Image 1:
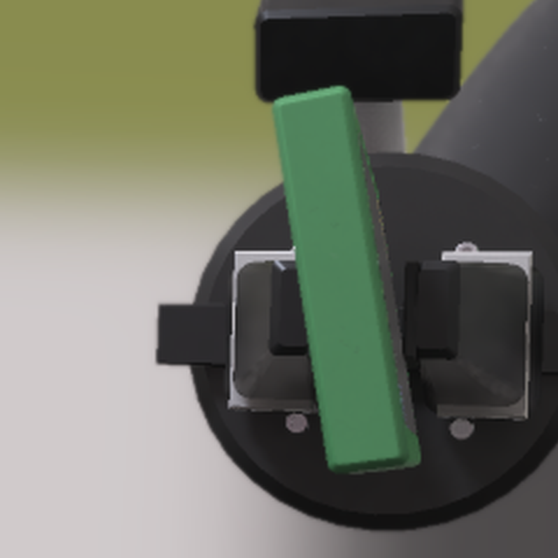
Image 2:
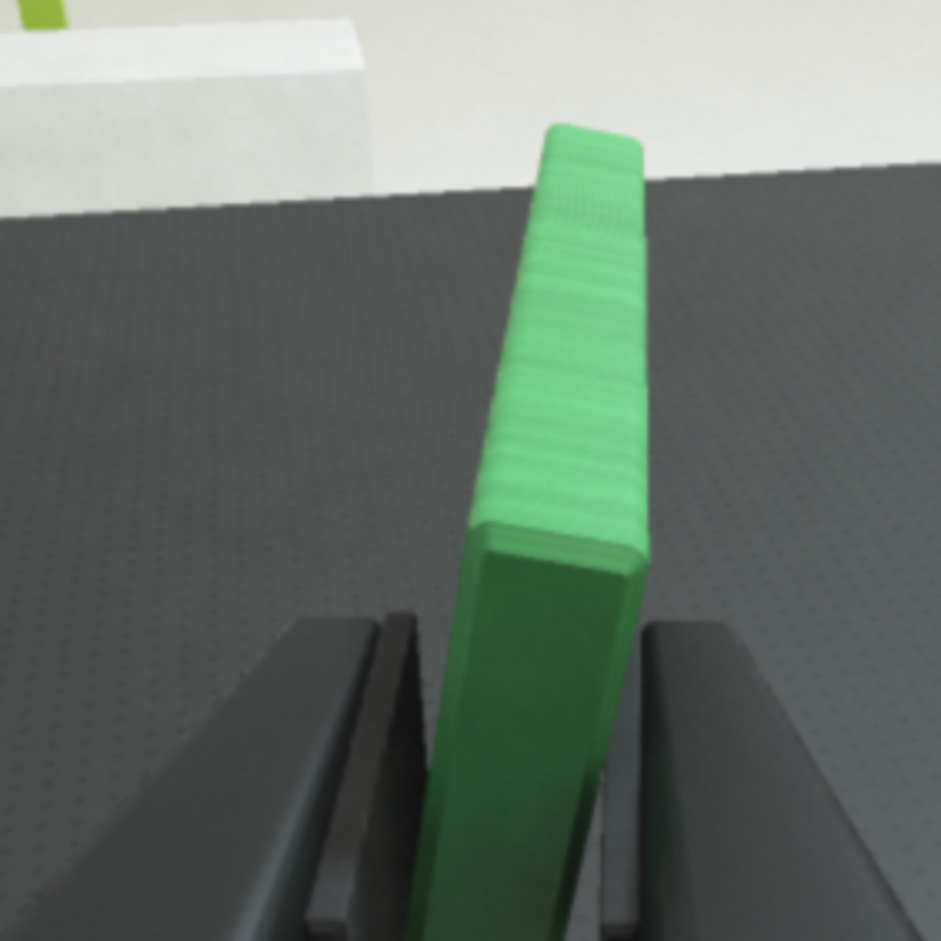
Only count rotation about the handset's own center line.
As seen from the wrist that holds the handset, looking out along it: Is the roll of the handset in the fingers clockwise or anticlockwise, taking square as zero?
clockwise
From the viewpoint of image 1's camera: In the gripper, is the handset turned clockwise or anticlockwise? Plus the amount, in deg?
anticlockwise, 10 degrees
